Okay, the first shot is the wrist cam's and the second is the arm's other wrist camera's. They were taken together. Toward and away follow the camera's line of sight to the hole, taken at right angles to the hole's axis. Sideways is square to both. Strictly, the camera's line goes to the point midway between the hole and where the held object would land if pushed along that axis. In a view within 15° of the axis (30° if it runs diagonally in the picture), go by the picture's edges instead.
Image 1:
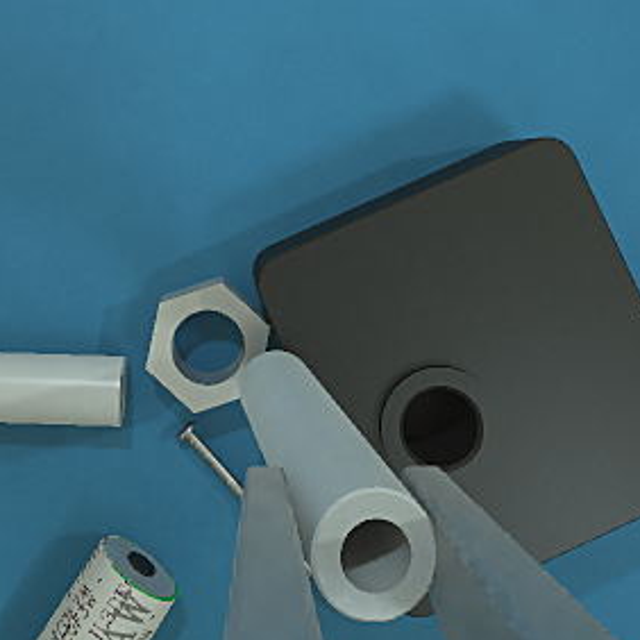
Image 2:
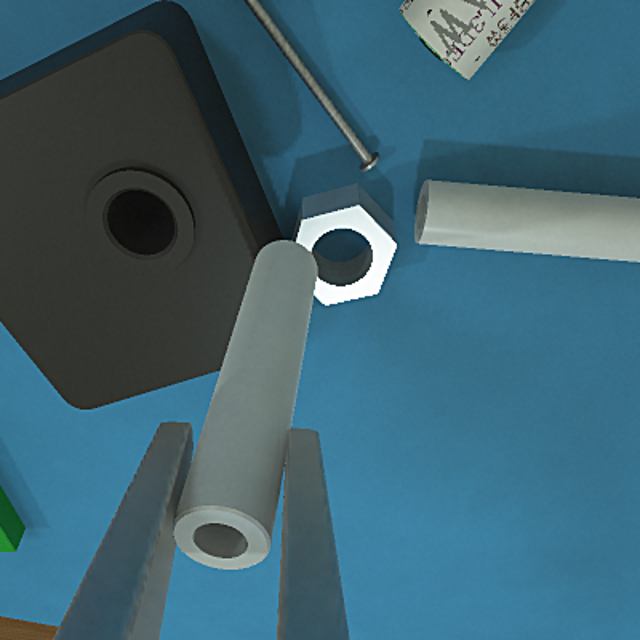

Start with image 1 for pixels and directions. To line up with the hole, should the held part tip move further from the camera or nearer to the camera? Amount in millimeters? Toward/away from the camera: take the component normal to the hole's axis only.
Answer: 31 mm further

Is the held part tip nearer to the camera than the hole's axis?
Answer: yes

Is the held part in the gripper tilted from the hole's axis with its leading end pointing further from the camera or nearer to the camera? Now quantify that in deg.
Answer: 3° nearer

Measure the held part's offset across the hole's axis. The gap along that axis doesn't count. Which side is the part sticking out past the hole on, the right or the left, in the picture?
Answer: left

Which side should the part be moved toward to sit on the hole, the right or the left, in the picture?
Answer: right

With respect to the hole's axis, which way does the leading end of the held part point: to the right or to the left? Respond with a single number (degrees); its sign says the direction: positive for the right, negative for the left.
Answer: -4
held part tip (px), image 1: (276, 388)
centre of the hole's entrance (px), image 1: (441, 428)
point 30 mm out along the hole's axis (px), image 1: (473, 465)
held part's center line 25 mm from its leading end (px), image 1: (291, 414)
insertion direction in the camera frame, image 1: [0.00, 0.08, 1.00]
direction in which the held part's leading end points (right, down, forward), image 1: [-0.09, 0.08, 0.99]
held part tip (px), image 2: (285, 270)
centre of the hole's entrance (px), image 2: (140, 225)
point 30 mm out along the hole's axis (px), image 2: (117, 278)
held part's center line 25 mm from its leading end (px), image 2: (274, 315)
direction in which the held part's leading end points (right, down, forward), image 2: [0.13, -0.71, 0.70]
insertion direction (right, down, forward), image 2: [0.04, -0.71, 0.70]
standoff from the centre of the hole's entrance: 2 mm
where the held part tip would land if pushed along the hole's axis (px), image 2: (286, 267)
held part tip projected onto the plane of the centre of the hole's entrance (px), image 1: (275, 386)

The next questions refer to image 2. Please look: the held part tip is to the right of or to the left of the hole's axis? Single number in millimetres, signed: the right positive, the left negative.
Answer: 44

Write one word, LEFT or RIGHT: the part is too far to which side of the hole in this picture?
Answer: RIGHT
